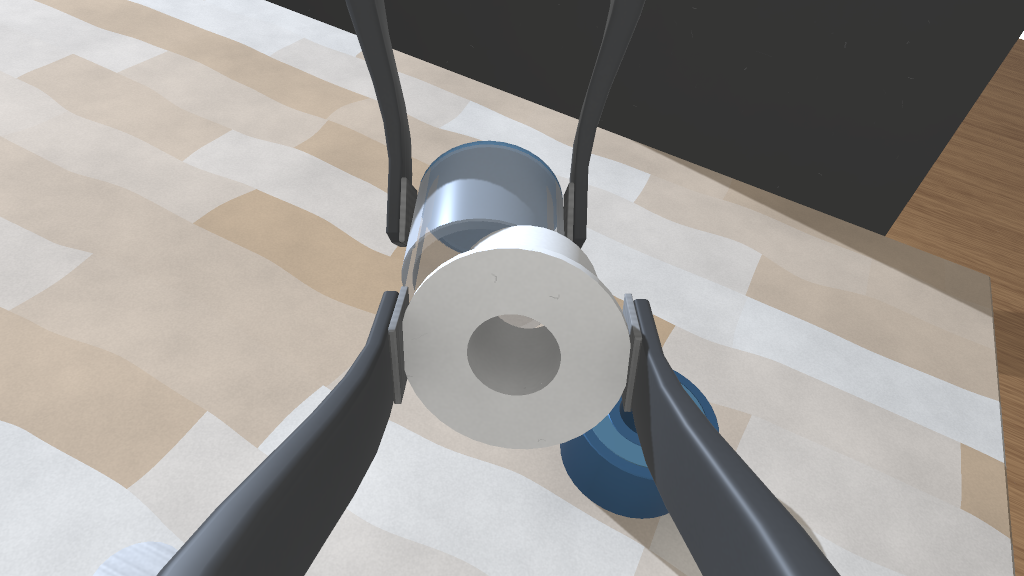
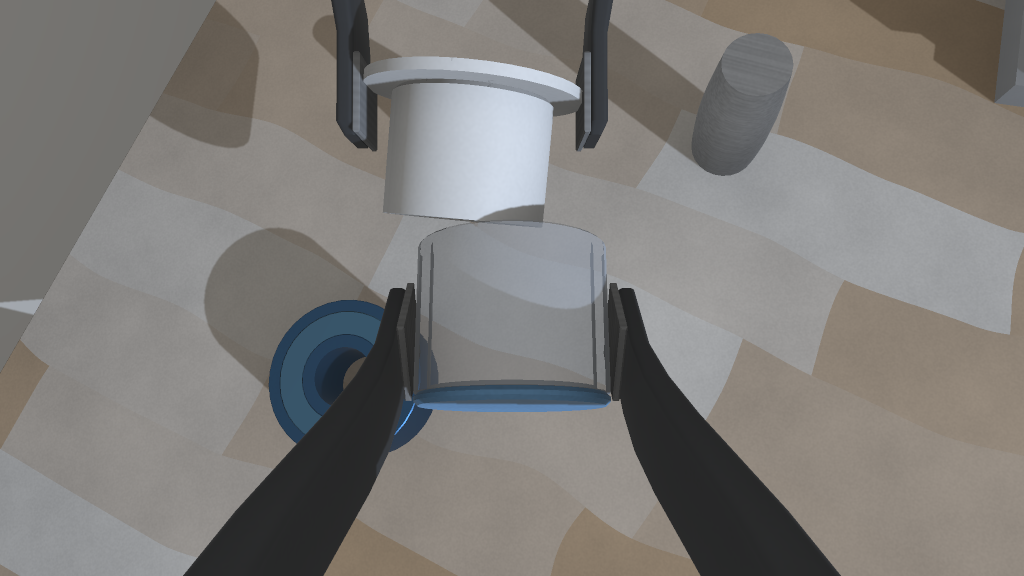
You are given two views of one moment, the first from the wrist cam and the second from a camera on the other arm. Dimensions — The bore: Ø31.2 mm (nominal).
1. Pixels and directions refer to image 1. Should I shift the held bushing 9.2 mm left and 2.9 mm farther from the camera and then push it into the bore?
Not yet. Swing the held bushing's tail end 6° right and 18° farther from the camera, pivoting on its leading end. Then make that move, and guide it straight in.
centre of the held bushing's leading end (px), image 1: (526, 293)
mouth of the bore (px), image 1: (483, 284)
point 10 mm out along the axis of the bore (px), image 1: (481, 318)
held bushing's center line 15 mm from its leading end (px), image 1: (519, 328)
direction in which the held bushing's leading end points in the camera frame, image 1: [0.11, -0.43, 0.90]
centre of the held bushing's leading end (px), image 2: (463, 220)
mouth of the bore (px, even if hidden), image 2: (512, 249)
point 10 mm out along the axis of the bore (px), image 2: (512, 201)
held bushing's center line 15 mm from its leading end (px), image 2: (470, 141)
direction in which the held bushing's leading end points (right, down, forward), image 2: [-0.09, 0.99, 0.08]
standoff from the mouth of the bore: 5.1 mm
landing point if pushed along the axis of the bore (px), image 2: (462, 245)
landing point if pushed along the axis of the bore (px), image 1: (527, 277)
